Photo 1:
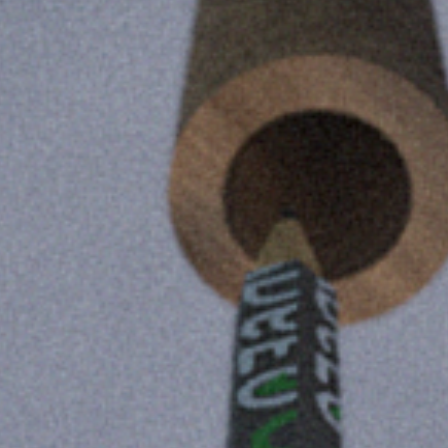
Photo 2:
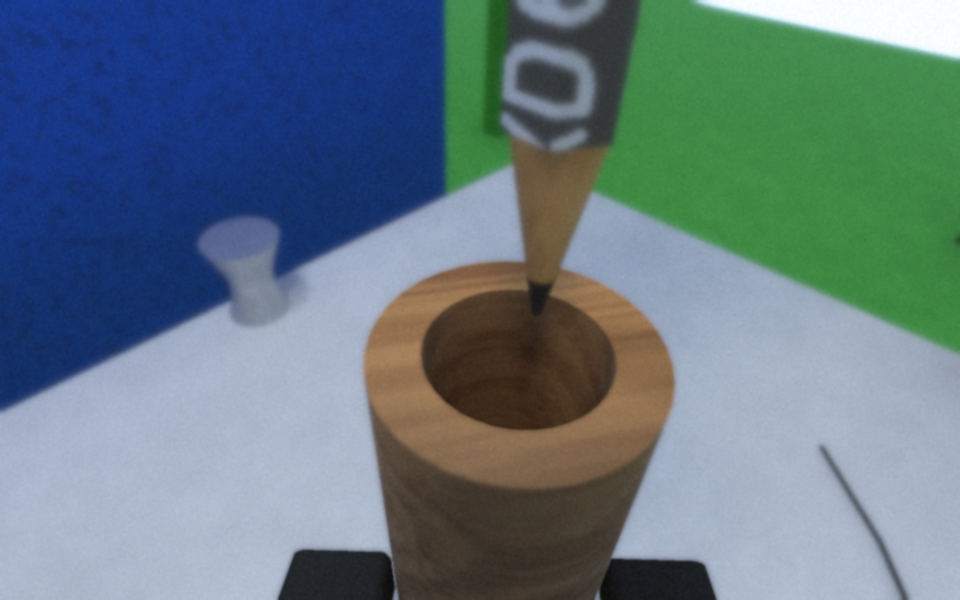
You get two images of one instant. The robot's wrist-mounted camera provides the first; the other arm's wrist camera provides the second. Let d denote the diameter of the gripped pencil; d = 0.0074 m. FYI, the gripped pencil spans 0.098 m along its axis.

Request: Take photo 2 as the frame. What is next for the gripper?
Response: It's lined up and straight, so guide it straight in.
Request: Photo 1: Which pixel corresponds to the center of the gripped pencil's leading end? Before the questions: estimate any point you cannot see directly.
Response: (287, 210)
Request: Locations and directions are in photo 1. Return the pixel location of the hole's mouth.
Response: (317, 198)
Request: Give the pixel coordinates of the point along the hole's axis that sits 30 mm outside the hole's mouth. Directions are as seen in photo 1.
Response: (321, 408)
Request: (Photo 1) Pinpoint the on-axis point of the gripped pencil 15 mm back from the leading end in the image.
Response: (285, 306)
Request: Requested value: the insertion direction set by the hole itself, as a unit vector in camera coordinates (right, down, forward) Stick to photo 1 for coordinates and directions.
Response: [0.05, -0.51, 0.86]
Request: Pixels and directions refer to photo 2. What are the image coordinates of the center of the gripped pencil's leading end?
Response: (536, 312)
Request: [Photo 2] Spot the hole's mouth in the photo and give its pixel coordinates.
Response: (518, 350)
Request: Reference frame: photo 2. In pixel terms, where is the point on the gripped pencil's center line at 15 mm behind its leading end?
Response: (561, 121)
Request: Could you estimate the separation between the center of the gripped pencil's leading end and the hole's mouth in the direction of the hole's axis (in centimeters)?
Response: 0.23
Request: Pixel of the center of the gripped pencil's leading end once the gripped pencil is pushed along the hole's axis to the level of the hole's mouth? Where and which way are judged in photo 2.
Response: (533, 334)
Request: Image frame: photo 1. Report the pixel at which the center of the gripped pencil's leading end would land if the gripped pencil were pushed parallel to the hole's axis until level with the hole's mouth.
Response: (287, 197)
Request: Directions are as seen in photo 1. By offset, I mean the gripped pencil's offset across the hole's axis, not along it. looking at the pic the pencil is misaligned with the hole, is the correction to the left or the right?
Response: to the right
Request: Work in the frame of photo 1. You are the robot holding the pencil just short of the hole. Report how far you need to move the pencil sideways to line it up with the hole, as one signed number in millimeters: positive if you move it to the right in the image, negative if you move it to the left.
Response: +2.3 mm
